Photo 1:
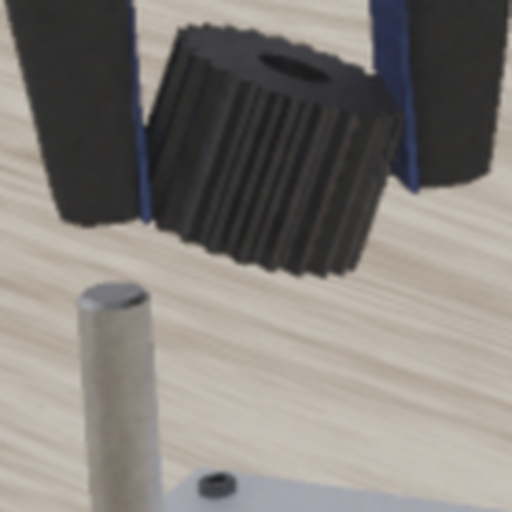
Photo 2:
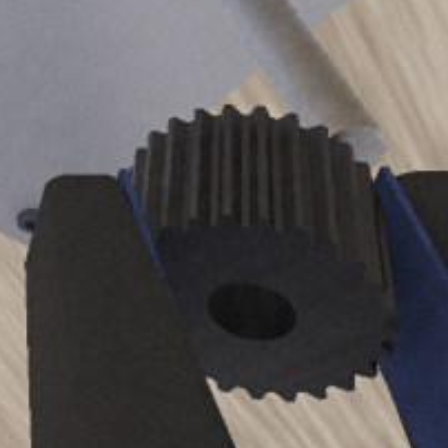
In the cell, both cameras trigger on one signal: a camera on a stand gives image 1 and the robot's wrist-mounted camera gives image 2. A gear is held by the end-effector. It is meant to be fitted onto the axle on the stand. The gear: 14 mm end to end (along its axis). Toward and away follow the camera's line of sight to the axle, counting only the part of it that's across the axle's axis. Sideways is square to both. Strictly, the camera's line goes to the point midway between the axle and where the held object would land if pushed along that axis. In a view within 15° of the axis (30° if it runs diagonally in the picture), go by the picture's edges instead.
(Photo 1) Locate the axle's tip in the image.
(112, 291)
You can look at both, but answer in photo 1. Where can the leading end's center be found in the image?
(241, 226)
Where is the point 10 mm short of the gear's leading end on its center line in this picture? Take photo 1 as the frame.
(280, 111)
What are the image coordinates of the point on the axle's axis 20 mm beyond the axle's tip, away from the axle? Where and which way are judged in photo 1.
(96, 48)
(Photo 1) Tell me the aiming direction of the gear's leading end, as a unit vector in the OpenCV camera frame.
[-0.33, 0.94, 0.10]
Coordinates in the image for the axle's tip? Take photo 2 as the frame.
(356, 154)
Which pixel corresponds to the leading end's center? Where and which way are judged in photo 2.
(249, 194)
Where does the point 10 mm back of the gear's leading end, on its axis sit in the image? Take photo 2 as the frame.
(250, 277)
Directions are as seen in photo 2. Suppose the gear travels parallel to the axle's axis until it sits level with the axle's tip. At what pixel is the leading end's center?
(233, 163)
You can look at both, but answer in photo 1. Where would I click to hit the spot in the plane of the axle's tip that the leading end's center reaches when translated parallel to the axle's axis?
(244, 271)
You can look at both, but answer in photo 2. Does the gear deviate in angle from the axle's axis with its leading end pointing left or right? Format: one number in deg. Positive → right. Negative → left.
+17
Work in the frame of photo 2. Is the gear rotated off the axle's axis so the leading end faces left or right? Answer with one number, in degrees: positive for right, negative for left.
+17
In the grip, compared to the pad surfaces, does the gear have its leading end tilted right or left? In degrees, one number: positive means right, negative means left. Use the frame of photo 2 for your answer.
+21
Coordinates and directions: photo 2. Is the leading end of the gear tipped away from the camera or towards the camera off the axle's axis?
Away
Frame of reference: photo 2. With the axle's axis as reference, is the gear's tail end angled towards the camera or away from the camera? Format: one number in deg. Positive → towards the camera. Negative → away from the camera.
+13
